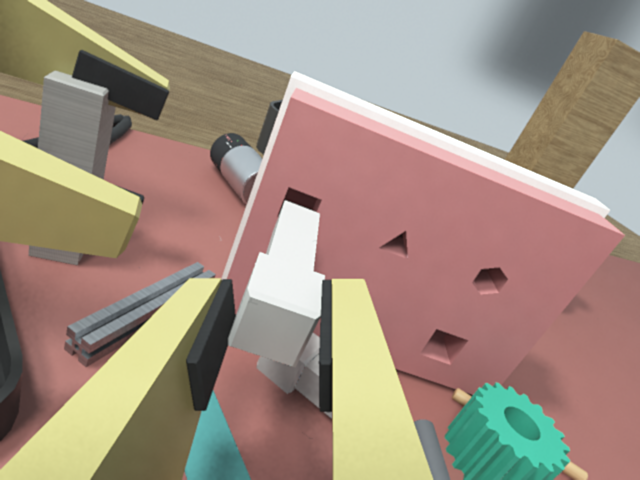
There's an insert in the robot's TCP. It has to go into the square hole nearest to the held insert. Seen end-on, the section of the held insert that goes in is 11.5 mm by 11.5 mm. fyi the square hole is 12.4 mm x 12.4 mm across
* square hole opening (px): (299, 208)
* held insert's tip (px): (296, 222)
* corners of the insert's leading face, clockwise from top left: (284, 200), (319, 213), (306, 243), (272, 231)
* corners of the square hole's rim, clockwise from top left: (288, 186), (322, 199), (309, 229), (276, 217)
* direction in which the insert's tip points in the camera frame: [0.05, -0.47, 0.88]
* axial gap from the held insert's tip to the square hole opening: 16.7 mm
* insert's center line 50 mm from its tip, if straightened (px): (273, 322)
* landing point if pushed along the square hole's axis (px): (300, 201)

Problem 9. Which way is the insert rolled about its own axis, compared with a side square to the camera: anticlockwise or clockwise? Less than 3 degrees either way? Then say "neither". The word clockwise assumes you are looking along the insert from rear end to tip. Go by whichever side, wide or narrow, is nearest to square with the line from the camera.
clockwise

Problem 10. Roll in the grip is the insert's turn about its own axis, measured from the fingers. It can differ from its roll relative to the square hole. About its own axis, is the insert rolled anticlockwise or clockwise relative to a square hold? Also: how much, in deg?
clockwise, 22 degrees

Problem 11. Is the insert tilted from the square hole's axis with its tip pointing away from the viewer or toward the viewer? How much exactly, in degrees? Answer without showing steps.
0 degrees

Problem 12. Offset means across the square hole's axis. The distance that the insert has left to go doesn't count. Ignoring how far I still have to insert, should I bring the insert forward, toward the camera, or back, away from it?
I should bring it back.
